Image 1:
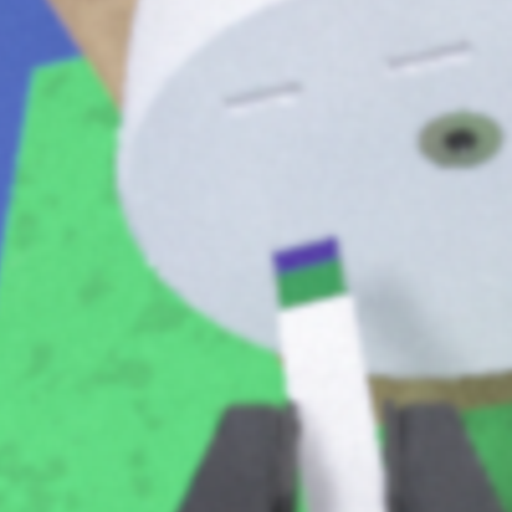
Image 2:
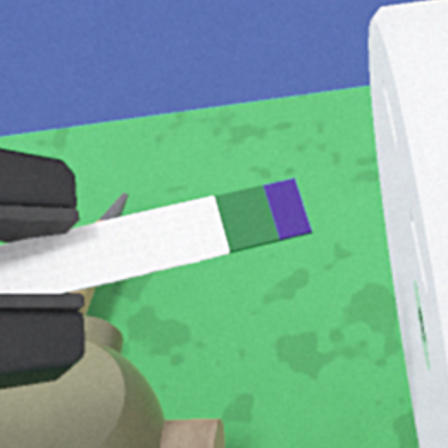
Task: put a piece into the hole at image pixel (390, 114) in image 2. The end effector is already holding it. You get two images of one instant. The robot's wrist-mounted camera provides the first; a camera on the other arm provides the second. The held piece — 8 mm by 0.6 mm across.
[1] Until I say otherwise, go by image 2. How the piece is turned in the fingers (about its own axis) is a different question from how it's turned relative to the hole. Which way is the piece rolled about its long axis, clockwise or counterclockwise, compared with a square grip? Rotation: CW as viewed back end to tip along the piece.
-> Counterclockwise

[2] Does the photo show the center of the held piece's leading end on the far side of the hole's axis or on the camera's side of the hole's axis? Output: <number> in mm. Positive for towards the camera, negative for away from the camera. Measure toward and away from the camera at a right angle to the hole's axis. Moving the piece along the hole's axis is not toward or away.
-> -10

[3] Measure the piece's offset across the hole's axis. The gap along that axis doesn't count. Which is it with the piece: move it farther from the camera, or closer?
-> Move it closer to the camera, 10 mm.

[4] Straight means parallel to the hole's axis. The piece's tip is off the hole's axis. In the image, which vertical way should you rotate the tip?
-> Down

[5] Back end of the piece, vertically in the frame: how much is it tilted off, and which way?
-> 4°, down

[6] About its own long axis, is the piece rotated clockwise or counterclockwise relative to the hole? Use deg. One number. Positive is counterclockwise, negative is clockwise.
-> -5

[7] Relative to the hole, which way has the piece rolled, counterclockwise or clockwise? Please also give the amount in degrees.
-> Clockwise, 5°

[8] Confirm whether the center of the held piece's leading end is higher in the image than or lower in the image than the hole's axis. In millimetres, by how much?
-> Lower, 9 mm

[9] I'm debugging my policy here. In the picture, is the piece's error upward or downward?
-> Downward

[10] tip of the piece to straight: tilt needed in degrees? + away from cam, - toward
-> -10°

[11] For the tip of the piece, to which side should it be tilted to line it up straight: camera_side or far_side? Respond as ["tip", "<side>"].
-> ["tip", "camera_side"]

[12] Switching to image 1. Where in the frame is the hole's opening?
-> (262, 97)

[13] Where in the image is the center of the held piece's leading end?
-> (304, 245)

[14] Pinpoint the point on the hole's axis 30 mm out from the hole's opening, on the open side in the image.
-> (254, 310)

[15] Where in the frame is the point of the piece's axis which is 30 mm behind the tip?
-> (336, 445)

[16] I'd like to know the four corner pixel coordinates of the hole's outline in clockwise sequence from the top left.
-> (221, 101), (298, 83), (304, 94), (227, 112)

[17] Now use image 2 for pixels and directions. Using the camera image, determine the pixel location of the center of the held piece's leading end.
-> (303, 205)

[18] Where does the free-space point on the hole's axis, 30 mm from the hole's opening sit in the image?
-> (123, 153)

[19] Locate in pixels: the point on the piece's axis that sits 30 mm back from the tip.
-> (45, 265)

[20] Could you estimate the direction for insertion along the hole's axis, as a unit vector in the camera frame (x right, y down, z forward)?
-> [0.98, -0.14, 0.15]

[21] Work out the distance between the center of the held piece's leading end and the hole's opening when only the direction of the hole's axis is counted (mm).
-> 11 mm

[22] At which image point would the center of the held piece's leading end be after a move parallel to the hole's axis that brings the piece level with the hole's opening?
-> (395, 190)

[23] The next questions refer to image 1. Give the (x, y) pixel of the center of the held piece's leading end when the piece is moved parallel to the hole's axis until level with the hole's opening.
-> (306, 172)
